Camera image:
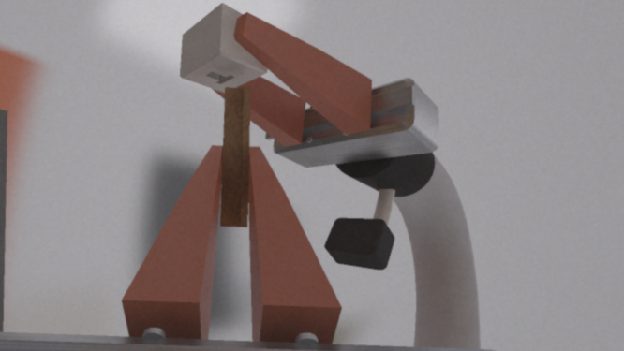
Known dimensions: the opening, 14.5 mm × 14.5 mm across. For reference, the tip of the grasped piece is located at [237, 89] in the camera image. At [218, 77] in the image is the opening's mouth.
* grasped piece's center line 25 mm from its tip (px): [236, 130]
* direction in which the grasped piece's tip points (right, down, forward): [0.03, -0.98, 0.18]
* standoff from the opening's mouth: 9.3 mm
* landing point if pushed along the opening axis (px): [237, 74]
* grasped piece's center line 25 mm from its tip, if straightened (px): [236, 130]
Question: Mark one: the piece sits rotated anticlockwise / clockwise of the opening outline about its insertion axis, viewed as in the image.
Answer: anticlockwise
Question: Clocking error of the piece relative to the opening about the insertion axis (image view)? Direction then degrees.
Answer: CCW 37 deg
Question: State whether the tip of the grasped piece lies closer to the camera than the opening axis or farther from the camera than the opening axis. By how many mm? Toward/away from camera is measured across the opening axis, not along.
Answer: 4.7 mm closer
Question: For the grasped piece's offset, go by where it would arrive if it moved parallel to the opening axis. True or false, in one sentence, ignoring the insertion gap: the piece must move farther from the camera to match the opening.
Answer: True, it must move farther from the camera.
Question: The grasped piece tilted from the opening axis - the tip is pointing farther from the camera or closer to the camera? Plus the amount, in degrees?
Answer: 0 deg
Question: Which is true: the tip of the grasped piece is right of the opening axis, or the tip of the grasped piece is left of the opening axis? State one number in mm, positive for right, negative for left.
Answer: 11.4
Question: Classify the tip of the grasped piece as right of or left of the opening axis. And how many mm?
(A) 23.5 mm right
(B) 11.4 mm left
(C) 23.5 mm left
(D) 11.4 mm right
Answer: D
